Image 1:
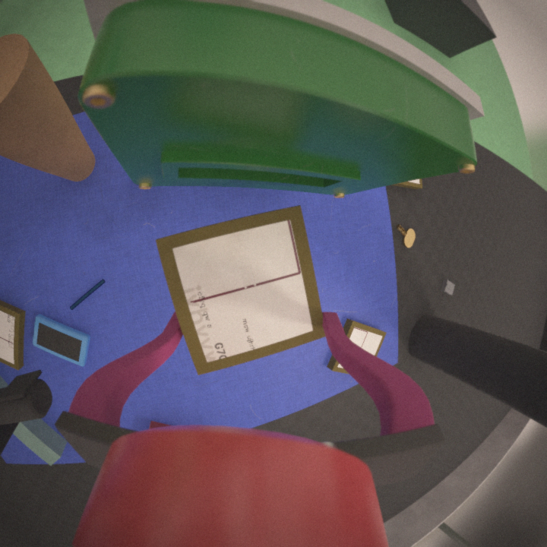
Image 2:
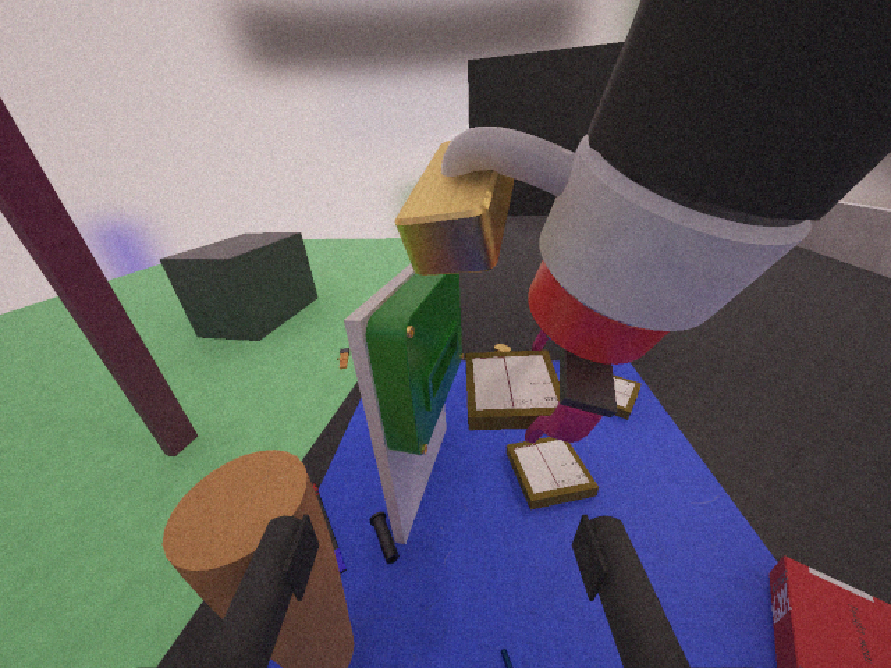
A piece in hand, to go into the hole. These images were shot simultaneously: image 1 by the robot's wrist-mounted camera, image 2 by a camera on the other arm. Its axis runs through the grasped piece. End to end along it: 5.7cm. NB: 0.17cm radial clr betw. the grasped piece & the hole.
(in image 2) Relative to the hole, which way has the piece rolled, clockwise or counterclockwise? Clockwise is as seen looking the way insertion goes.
Counterclockwise
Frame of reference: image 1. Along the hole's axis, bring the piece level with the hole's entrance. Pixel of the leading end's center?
(228, 182)
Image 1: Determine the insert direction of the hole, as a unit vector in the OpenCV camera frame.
[0.00, -0.99, -0.12]
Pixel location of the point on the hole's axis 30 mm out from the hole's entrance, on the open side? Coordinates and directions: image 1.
(262, 258)
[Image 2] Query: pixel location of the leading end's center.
(466, 388)
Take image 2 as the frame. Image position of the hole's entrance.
(446, 361)
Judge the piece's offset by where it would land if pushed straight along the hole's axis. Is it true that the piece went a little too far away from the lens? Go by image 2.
No
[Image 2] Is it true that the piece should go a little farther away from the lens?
Yes
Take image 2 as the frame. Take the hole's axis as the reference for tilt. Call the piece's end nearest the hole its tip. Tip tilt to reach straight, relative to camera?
10.3° away from the camera.
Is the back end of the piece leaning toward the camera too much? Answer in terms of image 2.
No
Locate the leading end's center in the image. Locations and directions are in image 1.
(228, 221)
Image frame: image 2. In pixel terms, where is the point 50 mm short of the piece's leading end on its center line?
(546, 385)
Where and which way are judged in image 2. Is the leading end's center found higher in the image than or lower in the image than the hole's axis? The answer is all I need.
Lower
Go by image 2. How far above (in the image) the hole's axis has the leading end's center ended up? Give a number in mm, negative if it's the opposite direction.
-15.5
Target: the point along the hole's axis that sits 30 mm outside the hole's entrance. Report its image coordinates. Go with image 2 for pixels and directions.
(491, 366)
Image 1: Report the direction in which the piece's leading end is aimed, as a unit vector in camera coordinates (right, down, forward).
[-0.22, -0.96, -0.18]
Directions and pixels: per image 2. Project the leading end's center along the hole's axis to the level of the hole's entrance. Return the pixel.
(442, 385)
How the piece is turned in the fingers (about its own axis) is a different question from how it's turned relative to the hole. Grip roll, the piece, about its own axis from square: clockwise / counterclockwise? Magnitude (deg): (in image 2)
Clockwise, 13.8°
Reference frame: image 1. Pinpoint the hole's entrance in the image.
(262, 176)
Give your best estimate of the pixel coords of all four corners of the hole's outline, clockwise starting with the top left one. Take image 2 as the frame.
(456, 330), (456, 347), (433, 399), (431, 380)
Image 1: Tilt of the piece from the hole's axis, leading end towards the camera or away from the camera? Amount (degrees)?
Towards, 2.6°
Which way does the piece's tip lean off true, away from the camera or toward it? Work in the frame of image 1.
Toward
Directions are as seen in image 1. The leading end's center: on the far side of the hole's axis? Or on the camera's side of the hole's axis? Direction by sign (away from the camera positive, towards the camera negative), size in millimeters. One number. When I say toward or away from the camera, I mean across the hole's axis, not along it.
8.9
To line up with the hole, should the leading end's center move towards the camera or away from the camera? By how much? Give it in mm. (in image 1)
Towards, 8.9 mm
